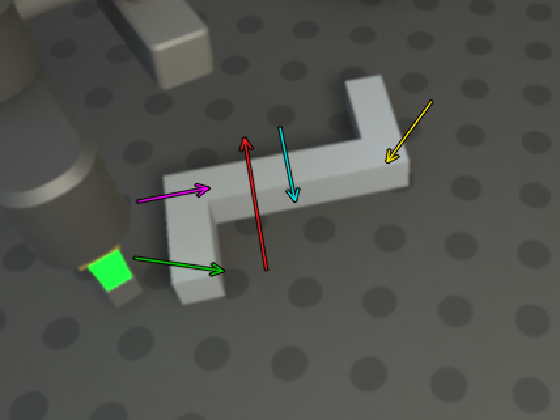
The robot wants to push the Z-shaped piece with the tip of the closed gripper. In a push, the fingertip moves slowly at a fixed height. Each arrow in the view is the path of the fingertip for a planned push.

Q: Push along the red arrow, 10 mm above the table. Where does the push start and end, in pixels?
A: From (266, 269) to (244, 139)

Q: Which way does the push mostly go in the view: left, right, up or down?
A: up

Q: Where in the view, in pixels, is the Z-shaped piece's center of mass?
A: (289, 181)

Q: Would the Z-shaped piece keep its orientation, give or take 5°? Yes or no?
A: No
